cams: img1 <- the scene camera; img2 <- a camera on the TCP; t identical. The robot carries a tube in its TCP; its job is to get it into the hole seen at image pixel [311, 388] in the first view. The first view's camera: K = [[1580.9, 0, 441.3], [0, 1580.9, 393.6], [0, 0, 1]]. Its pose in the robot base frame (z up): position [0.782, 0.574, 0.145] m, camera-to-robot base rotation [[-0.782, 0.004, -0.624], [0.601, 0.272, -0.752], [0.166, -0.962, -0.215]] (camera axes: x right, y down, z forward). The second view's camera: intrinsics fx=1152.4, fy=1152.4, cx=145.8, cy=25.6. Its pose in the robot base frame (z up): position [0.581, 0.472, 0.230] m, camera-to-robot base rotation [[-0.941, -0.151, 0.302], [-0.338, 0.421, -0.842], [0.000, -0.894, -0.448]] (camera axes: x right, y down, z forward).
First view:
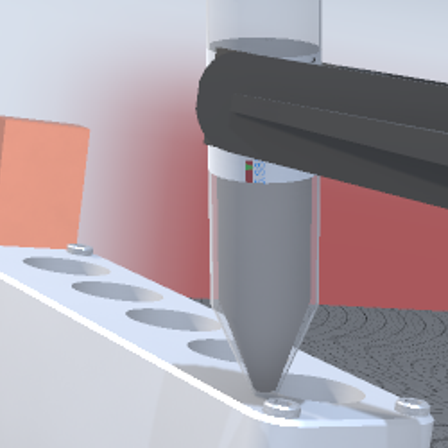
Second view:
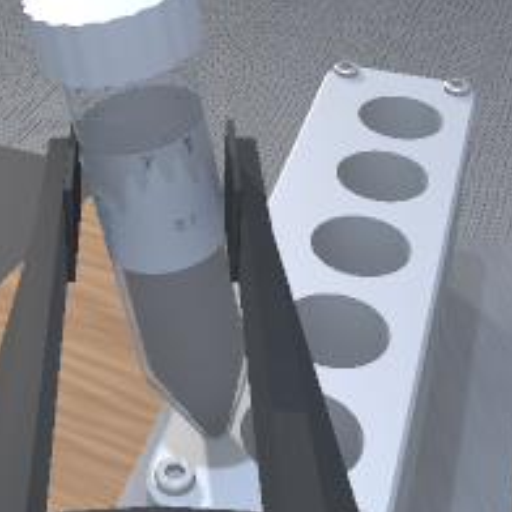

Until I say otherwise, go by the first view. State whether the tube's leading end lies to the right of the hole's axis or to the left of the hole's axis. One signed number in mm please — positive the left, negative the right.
8.8

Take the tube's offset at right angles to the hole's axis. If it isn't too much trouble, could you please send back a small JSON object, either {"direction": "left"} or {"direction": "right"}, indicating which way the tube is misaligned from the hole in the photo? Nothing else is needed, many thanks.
{"direction": "left"}

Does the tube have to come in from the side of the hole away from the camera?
No

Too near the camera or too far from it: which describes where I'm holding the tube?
Too near the camera.

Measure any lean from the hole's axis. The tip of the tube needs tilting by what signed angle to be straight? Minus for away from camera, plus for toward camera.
+9°

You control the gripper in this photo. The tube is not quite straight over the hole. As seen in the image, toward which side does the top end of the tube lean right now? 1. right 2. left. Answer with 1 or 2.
2

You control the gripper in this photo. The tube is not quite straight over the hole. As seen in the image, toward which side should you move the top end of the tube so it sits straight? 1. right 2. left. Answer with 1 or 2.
1
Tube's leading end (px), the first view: [265, 392]
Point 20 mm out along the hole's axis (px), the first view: [326, 290]
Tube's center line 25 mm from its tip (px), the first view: [264, 267]
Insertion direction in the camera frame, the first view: [-0.17, 0.96, 0.21]
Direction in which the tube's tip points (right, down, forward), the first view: [-0.04, 0.93, 0.38]
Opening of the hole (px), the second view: [301, 433]
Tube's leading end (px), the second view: [216, 431]
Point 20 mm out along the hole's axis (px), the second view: [308, 346]
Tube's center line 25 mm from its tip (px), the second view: [189, 322]
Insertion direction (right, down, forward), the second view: [0.00, 0.89, 0.45]
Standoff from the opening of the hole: 0.7 mm
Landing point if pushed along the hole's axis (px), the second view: [216, 434]
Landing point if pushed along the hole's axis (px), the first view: [264, 395]

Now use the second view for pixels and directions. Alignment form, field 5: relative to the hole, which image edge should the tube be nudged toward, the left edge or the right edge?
Right edge

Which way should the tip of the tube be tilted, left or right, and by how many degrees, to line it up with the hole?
Left, 12 degrees

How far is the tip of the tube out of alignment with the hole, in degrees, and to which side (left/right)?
12 degrees, right
